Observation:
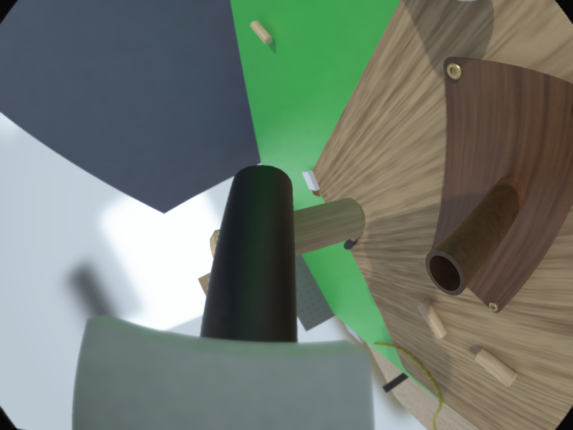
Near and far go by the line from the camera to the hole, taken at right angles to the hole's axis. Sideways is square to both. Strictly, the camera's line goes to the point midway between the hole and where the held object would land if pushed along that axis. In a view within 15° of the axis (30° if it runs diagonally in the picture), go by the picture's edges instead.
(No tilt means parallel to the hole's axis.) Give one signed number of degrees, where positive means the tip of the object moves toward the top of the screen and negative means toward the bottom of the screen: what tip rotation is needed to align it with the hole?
10

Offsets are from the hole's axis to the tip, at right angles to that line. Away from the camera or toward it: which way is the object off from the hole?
away

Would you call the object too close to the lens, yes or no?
No

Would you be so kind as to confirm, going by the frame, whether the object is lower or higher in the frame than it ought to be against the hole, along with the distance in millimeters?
Higher, 26.2 mm

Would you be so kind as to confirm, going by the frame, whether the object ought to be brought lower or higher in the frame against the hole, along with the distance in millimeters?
Lower, 26.2 mm

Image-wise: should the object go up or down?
Down

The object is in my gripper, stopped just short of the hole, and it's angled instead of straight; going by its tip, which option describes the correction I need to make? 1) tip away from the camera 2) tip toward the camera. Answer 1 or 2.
2

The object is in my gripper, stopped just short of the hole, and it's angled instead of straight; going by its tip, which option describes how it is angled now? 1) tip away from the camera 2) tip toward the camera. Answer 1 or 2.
1

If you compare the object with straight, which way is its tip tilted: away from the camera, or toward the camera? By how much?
Away from the camera, 10 degrees
